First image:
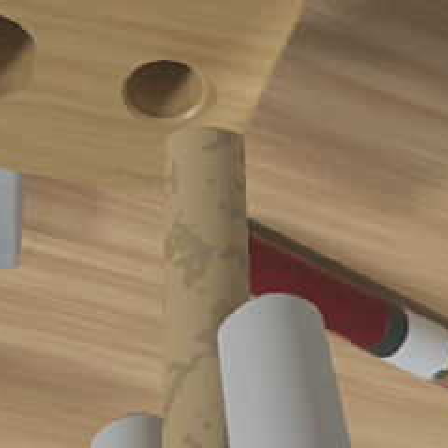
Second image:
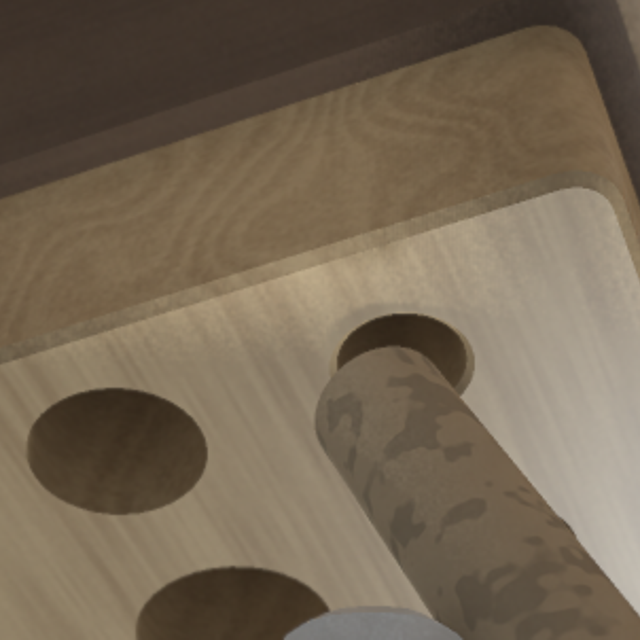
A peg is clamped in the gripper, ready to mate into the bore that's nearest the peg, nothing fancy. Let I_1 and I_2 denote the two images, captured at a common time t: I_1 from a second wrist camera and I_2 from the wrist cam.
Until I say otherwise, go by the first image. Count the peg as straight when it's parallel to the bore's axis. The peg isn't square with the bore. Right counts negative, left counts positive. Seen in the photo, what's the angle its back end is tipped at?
4°
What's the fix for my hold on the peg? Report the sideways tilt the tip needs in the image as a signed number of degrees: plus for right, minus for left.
-4°
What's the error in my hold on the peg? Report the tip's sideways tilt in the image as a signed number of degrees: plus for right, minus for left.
4°
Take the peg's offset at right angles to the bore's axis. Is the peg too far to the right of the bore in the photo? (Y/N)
Y
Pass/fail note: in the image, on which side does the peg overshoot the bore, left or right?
Right
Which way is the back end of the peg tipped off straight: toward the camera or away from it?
The back end is tipped away from the camera.
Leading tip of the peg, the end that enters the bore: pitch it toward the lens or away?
Away
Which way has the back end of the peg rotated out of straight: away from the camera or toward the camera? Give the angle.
Away from the camera, 22°
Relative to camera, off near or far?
Far
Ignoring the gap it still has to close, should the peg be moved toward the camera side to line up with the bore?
Yes
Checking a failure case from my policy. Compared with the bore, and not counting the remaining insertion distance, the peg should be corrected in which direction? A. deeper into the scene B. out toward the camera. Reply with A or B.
B
